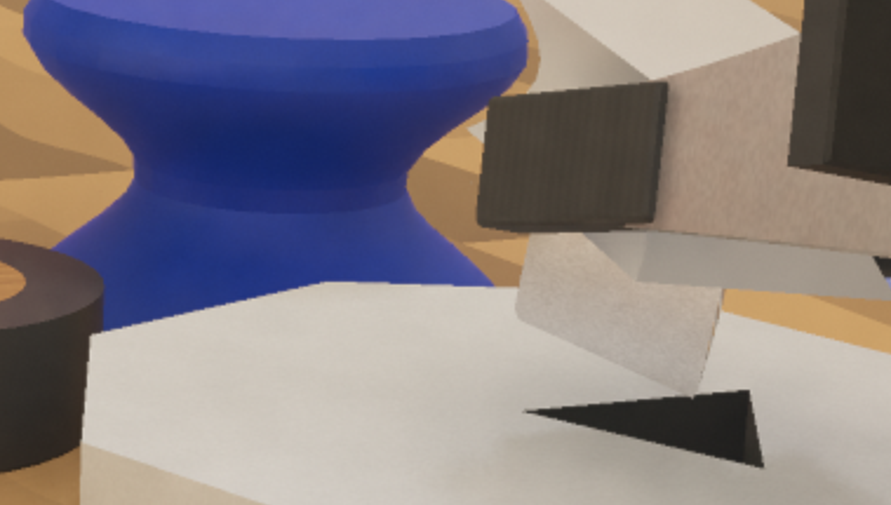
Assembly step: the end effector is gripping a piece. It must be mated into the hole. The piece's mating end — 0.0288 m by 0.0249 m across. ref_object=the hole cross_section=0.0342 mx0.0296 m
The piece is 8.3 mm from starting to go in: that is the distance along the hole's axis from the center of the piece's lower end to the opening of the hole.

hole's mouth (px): (677, 422)
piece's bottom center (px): (641, 349)
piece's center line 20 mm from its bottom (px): (675, 198)
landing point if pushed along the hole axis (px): (636, 413)

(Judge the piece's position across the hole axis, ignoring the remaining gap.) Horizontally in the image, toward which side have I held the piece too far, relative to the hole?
The left.

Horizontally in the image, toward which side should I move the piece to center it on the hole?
The right.

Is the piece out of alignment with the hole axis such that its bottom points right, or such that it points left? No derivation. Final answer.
left

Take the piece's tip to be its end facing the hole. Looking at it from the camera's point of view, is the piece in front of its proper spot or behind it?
behind

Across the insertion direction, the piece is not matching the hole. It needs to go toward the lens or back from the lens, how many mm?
Toward the lens, 2.4 mm.

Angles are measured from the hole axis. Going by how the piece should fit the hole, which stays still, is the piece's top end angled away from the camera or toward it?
The top end is angled 3.0 degrees toward the camera.

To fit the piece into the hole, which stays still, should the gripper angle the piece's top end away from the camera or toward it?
Angle the top end 3.0 degrees away from the camera.

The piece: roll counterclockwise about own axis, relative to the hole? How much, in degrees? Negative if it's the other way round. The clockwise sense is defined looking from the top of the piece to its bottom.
-7.1

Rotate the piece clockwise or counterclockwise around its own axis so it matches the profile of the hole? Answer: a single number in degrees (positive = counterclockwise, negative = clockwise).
+7.1
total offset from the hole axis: 5.8 mm
